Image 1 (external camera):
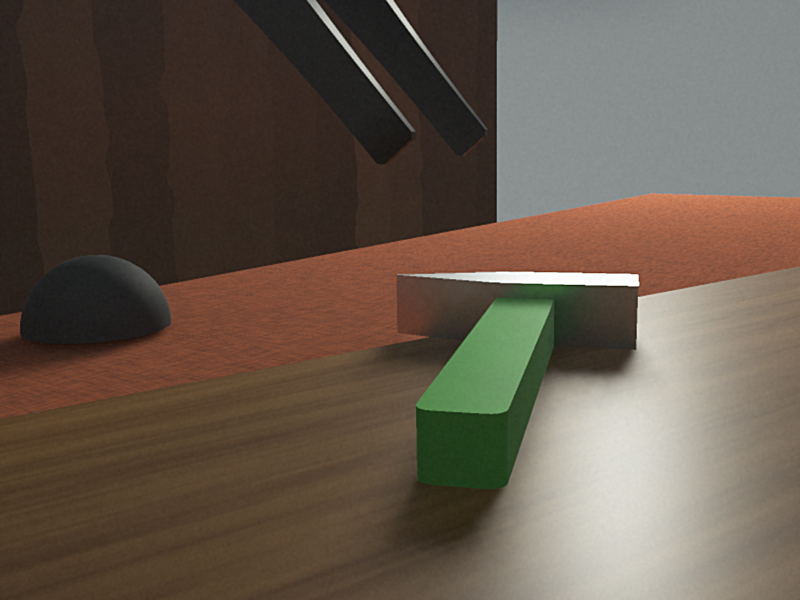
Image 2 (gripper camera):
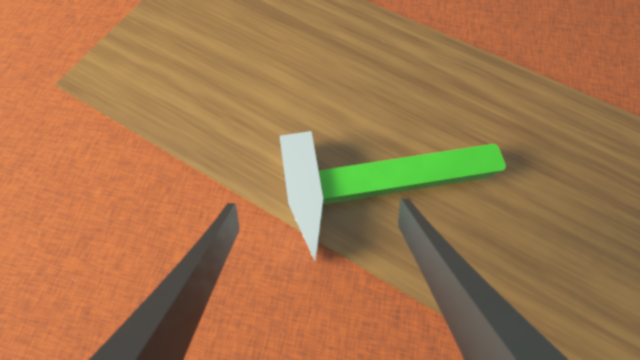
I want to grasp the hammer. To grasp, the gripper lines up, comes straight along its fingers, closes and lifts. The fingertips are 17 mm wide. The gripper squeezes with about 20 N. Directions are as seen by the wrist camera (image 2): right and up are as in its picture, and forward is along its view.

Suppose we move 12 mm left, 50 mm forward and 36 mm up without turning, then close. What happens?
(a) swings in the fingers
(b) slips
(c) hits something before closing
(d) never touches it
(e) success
d

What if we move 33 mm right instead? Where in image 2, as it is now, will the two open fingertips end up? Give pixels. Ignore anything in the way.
(299, 216) and (460, 211)

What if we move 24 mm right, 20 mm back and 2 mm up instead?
(276, 218) and (461, 212)
